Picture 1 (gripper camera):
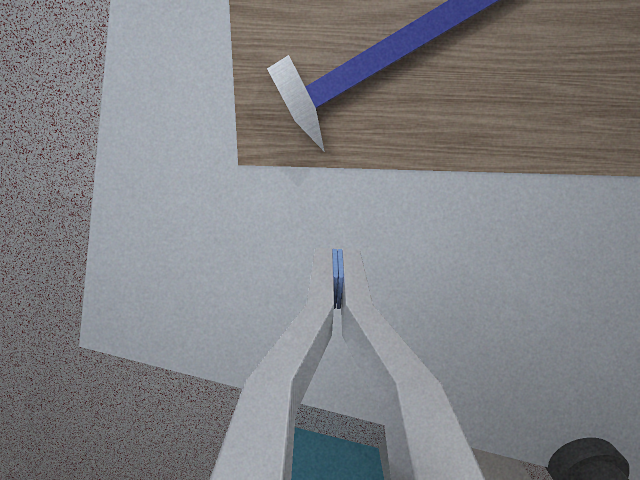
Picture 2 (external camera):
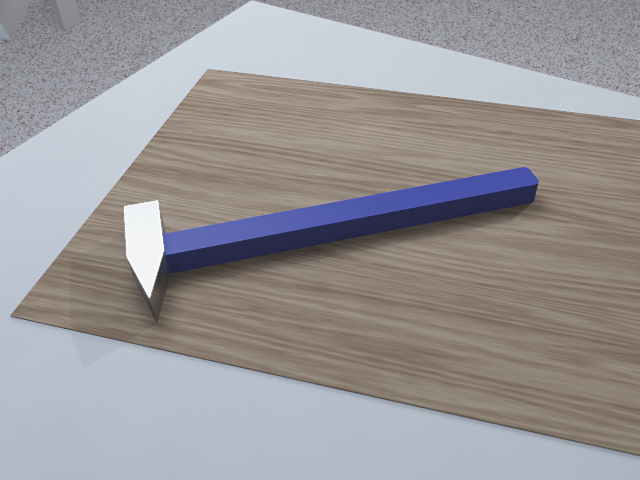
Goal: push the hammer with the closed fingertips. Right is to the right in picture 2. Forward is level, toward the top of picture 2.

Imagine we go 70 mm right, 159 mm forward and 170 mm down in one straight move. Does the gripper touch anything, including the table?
No.
